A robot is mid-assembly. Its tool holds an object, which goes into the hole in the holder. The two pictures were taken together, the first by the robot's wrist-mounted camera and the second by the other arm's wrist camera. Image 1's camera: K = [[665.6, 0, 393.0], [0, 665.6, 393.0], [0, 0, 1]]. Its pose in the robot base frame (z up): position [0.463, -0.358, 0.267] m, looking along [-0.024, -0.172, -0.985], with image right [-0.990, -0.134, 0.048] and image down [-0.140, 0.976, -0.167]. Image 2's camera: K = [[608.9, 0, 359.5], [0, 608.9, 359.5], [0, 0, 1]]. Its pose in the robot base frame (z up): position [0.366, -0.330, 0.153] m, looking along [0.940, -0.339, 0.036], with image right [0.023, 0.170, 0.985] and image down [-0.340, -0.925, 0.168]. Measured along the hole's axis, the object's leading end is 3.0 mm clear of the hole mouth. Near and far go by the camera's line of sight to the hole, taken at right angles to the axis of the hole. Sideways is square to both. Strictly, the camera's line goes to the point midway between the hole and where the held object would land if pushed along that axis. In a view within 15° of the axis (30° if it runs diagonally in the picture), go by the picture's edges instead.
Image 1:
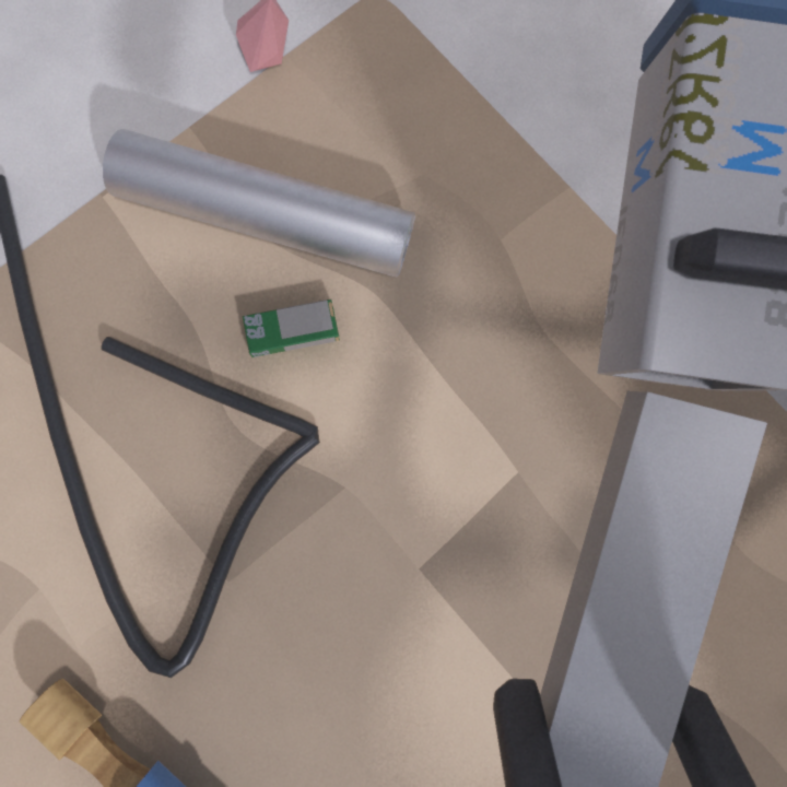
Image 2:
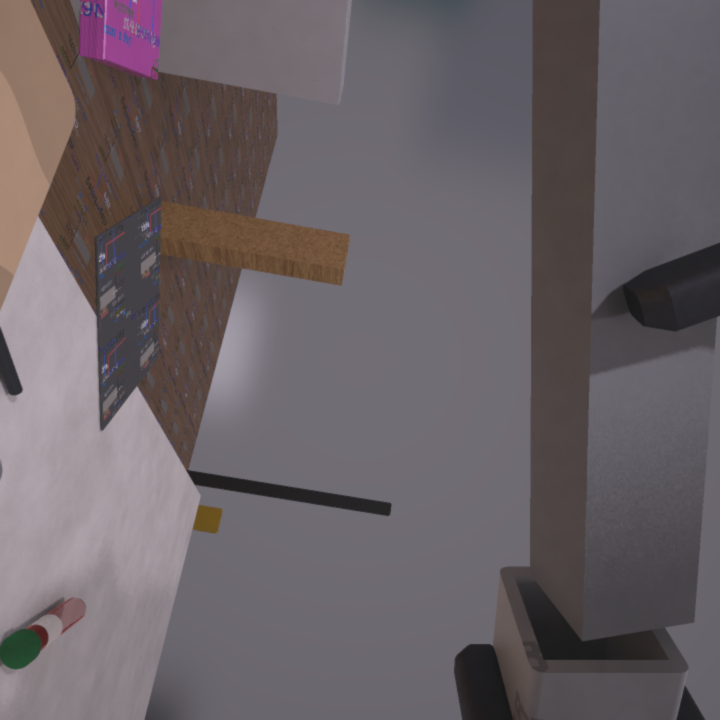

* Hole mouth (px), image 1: [683, 381]
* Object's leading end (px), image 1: [690, 405]
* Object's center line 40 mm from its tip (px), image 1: [601, 711]
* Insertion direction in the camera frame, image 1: [0.14, -0.99, 0.00]
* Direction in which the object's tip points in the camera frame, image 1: [0.26, -0.96, -0.06]
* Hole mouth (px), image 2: [584, 613]
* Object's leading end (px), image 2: [605, 596]
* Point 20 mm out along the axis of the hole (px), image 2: [607, 468]
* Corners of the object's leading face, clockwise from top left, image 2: [529, 573], [625, 559], [694, 622], [582, 641]
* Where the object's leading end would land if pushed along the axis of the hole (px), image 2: [602, 616]
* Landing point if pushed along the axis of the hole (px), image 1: [694, 381]
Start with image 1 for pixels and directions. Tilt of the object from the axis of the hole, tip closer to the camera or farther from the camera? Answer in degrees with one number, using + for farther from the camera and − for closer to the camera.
-0.3
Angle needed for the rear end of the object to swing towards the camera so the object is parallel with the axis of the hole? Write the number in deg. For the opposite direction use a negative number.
0.3
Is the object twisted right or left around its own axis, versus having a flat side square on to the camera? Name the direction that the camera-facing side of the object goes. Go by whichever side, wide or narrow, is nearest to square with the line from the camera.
Right
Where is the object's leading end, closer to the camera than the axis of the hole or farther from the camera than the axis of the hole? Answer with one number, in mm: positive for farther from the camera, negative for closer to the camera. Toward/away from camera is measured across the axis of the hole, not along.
-1.7
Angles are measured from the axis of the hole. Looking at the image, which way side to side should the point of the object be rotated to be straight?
Left
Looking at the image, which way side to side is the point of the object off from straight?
Right
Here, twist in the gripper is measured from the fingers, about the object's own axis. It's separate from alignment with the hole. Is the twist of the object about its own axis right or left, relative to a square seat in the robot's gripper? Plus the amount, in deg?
Left, 9.9 deg
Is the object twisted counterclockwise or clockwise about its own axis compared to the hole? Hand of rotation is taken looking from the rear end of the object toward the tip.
Counterclockwise
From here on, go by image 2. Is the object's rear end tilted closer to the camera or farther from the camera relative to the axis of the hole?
Farther
